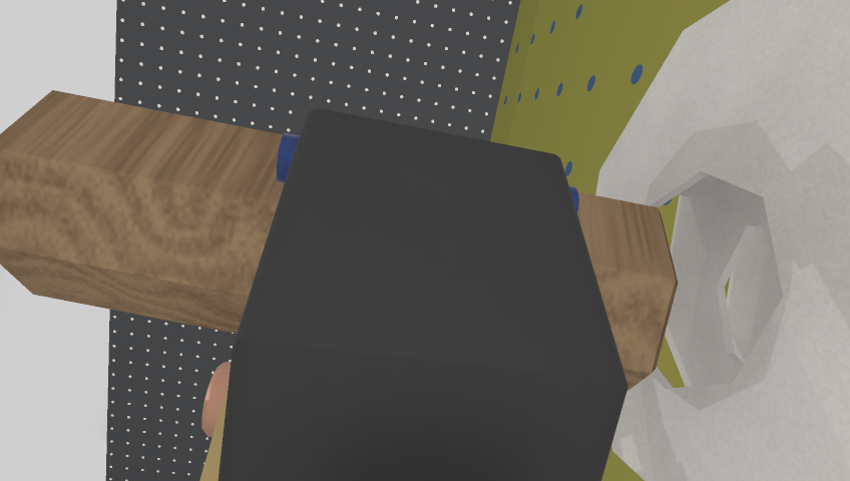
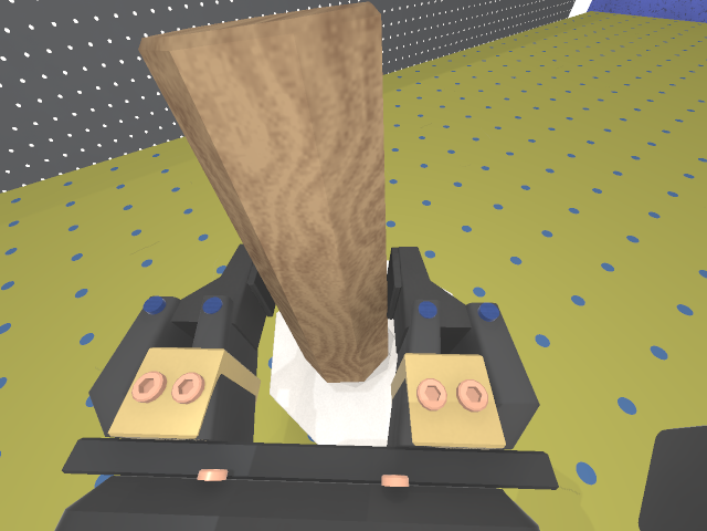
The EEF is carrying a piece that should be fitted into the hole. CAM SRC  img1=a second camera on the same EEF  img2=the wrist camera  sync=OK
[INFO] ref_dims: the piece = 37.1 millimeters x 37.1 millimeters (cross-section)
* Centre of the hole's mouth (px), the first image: [682, 279]
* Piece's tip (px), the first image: [621, 299]
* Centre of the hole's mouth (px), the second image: [351, 341]
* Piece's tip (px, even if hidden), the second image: [347, 342]
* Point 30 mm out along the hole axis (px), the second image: [348, 313]
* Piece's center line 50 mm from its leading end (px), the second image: [328, 268]
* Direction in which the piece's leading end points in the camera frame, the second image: [0.10, 0.69, 0.71]
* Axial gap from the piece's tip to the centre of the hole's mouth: 15 mm
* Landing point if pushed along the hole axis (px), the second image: [348, 353]
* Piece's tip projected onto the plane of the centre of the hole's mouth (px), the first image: [688, 310]

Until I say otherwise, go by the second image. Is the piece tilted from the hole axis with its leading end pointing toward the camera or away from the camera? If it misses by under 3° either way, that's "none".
Toward

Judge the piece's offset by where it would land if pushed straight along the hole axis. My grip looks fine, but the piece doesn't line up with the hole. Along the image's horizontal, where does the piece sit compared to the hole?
To the left of it.

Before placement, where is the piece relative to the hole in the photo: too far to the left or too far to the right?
It's too far to the left.

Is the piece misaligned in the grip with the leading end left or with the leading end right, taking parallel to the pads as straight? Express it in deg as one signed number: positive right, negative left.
6

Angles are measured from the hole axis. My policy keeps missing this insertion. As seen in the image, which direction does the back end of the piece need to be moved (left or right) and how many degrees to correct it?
Right, 3 degrees

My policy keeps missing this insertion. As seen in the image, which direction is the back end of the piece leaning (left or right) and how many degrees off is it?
Left, 3 degrees

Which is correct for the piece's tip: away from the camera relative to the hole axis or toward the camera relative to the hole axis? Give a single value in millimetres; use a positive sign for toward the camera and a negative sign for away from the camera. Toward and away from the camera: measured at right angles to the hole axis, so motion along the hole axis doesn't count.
6

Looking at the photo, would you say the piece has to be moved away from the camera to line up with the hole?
Yes
